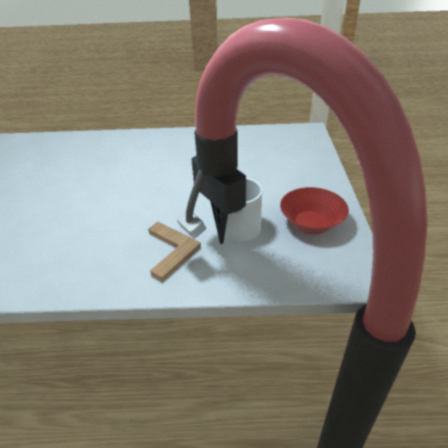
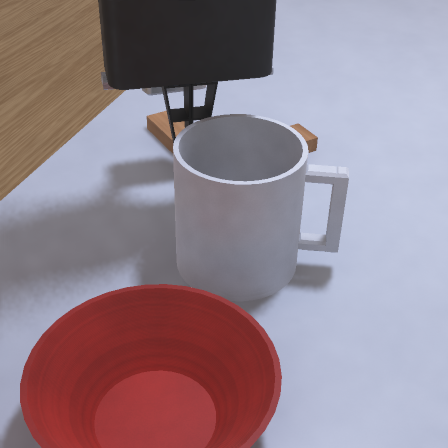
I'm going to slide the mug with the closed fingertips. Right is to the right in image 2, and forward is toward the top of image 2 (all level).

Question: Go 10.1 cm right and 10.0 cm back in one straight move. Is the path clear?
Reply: No.
